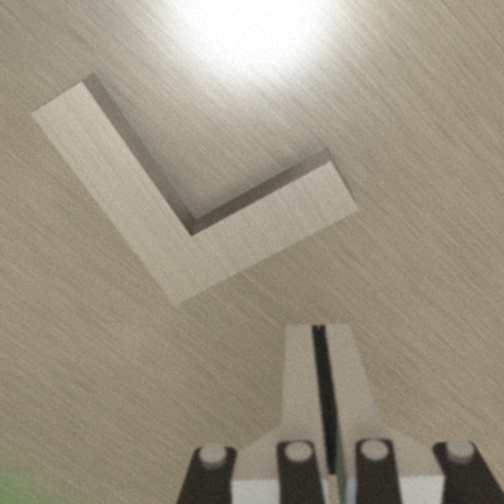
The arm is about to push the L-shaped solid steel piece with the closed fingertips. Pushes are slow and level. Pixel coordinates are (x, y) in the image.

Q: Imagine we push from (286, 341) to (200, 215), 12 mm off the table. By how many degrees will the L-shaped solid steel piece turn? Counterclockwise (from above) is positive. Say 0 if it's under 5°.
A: 0
